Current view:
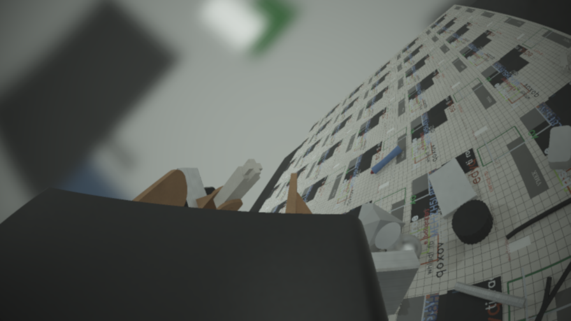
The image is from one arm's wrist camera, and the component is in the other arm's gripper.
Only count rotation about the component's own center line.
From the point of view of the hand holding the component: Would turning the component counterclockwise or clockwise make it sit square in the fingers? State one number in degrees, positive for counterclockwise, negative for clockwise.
-1
